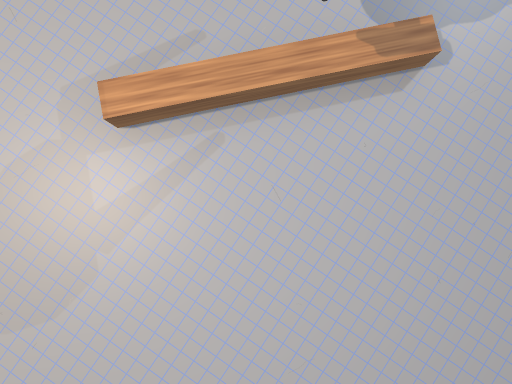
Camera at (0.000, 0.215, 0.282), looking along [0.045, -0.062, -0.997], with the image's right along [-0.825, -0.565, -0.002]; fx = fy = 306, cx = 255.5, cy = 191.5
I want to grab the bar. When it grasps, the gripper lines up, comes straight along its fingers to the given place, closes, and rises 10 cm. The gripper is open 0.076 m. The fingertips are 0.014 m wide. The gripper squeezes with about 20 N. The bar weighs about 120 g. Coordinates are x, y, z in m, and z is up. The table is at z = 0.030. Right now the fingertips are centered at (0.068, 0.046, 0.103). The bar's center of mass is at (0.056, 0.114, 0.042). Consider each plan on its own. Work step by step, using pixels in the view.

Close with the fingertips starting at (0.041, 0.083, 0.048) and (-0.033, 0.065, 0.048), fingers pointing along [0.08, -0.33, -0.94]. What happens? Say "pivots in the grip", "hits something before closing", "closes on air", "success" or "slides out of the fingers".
Open fingertips: (307, 49) and (398, 81)
Their height above the table: 0.018 m
Way in: a finger hits the bar at (301, 53).
Answer: hits something before closing

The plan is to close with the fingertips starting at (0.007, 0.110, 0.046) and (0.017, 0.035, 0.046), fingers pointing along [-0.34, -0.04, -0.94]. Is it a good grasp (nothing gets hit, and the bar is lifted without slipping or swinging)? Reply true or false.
Open fingertips: (323, 100) and (364, 19)
Their height above the table: 0.016 m
Way in: clear.
The fingers overlap it by 0.011 m from their tips.
Width at the pads: 0.048 m
Once gripped, the pads press on it about 35° from head-on.
Weight: about 120 g
Center of mass: (269, 73)
That's more twist than the pads can resist.
Answer: false

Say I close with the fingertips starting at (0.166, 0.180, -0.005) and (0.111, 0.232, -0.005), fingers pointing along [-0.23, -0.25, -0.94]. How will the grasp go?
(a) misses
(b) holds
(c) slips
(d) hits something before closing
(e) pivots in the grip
Open fingertips: (134, 88) and (149, 164)
Their height above the table: -0.035 m
Way in: a finger hits the table at (113, 166).
Answer: d
